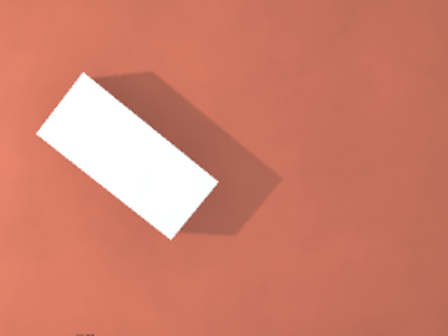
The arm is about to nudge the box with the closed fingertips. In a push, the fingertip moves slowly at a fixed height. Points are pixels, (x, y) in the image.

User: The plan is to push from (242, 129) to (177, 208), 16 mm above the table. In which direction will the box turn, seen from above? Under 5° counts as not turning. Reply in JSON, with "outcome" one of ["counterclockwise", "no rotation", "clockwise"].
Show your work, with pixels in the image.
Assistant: In the image, it goes mostly down.
The center of mass is at (128, 157).
The push's line passes right of the center of mass.
Pushing down, right of the center of mass, turns it clockwise.
Answer: {"outcome": "clockwise"}
